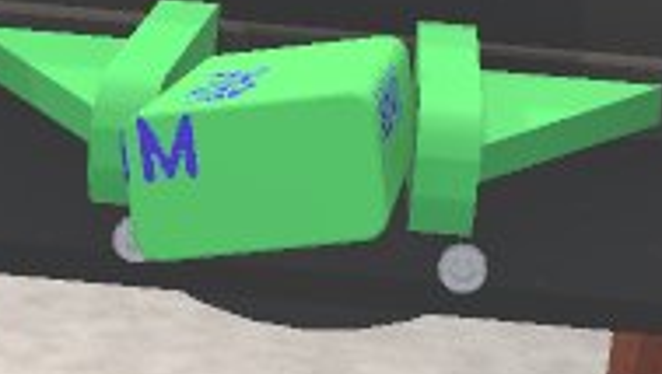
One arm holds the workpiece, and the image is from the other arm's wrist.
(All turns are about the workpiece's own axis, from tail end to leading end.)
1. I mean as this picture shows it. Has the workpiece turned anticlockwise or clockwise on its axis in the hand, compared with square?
Anticlockwise
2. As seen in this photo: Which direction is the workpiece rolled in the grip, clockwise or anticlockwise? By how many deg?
Anticlockwise, 12°
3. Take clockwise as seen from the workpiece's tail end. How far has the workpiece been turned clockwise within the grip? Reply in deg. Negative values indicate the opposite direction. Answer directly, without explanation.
12
